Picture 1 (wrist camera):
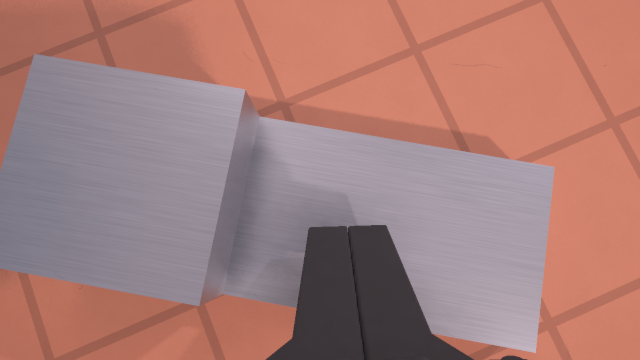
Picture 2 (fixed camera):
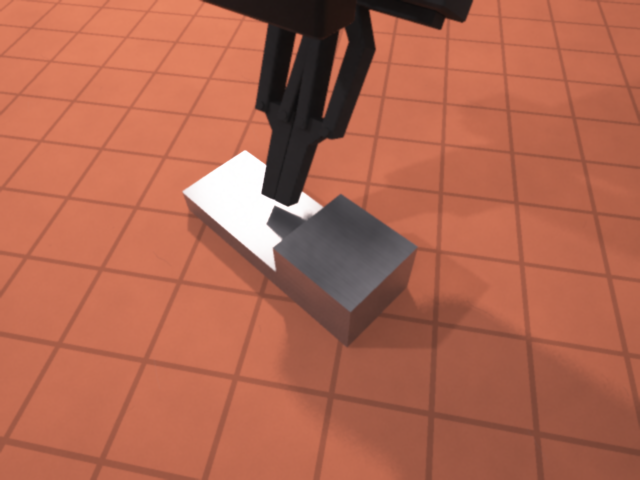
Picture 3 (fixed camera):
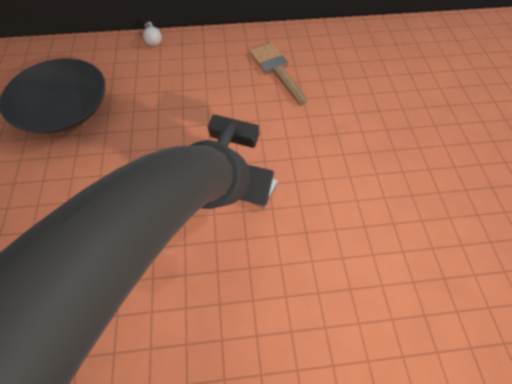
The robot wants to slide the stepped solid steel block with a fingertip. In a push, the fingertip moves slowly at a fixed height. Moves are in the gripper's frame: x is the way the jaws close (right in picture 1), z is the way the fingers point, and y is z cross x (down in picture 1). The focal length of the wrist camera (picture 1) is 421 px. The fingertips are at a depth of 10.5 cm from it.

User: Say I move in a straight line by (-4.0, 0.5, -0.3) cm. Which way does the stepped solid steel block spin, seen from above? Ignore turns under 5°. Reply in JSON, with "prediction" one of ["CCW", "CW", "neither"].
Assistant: {"prediction": "CW"}
